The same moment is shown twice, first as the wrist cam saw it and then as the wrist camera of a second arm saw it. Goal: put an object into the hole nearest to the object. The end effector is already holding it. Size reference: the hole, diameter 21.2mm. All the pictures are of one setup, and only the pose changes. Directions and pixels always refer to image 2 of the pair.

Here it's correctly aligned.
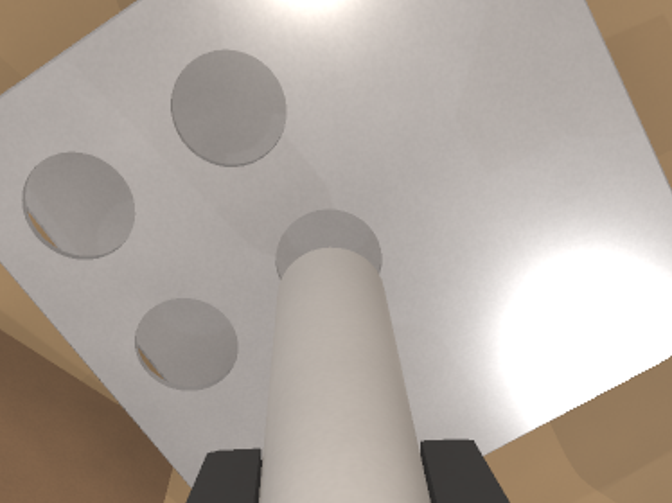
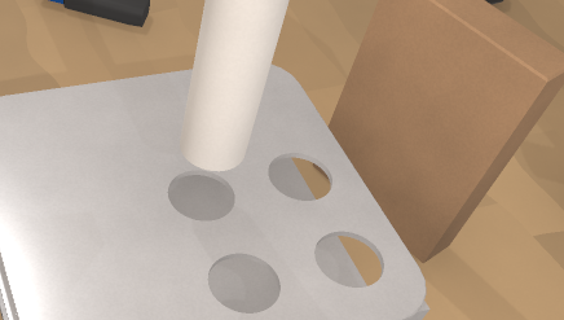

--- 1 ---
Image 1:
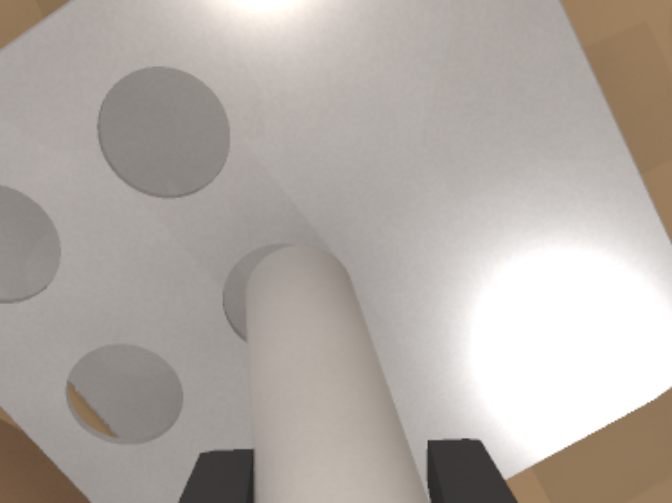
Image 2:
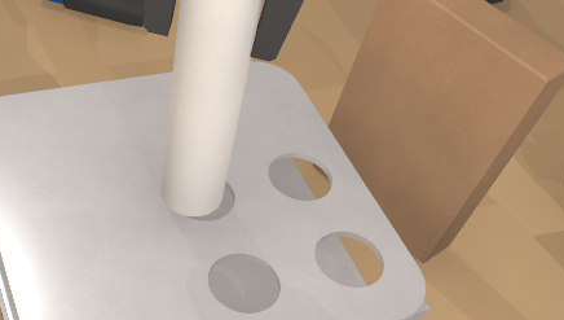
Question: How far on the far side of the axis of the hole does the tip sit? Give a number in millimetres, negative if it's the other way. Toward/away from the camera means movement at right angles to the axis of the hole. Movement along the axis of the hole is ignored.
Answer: -0.7
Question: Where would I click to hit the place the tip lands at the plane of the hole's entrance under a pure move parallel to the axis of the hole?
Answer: (191, 194)
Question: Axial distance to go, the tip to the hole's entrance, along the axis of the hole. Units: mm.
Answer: 0.6 mm

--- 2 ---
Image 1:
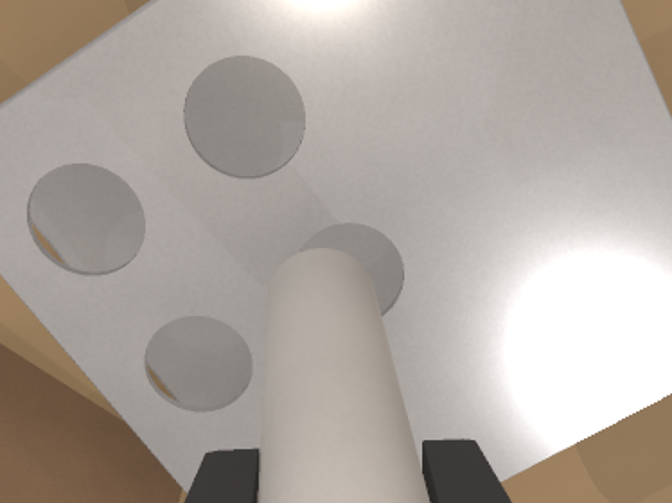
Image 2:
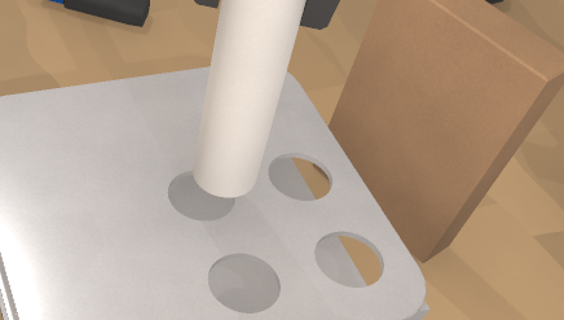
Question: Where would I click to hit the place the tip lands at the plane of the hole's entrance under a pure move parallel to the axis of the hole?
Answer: (218, 198)
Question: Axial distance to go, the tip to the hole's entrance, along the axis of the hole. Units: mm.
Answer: 10.9 mm

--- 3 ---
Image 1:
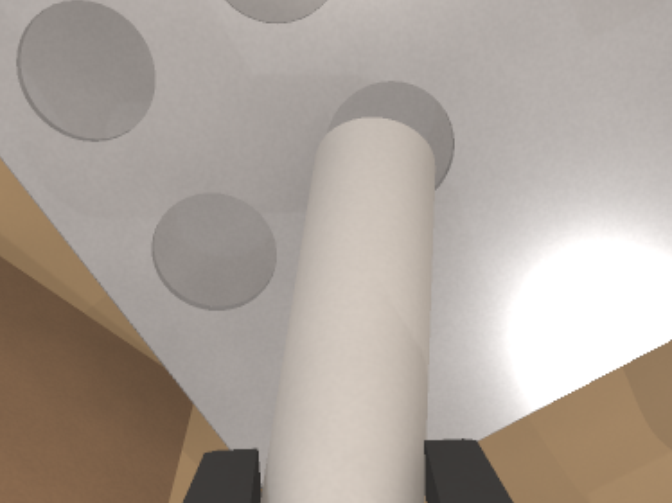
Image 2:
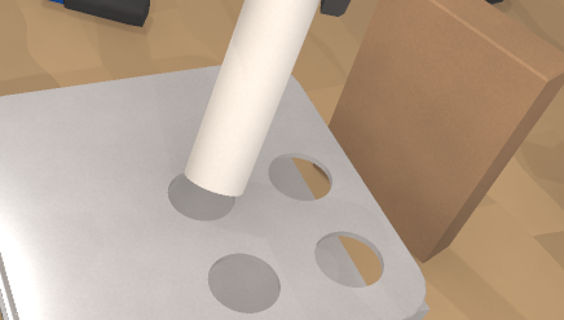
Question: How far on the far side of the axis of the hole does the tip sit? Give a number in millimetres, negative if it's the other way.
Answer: 1.9
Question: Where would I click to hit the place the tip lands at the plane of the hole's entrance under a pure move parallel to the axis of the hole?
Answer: (211, 192)
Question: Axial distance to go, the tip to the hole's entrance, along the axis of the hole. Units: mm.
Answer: 4.8 mm

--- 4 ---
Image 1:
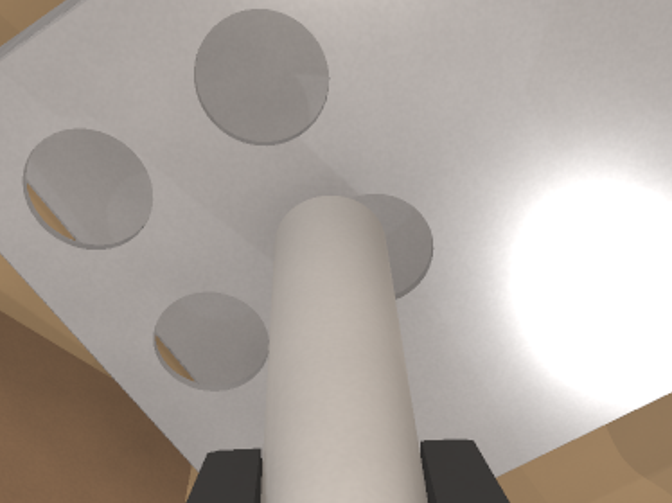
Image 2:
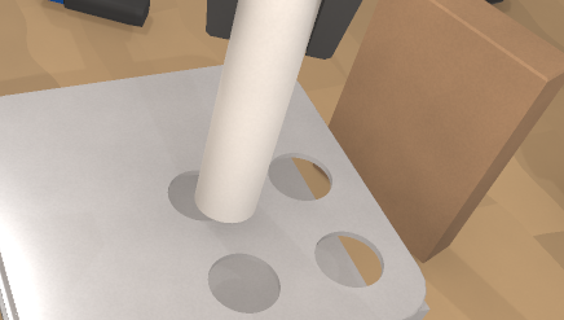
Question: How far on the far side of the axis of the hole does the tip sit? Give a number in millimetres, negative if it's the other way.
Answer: -1.7
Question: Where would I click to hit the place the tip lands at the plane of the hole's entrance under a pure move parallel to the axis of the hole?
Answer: (224, 204)
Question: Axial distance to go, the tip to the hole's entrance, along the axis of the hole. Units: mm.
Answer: 1.6 mm
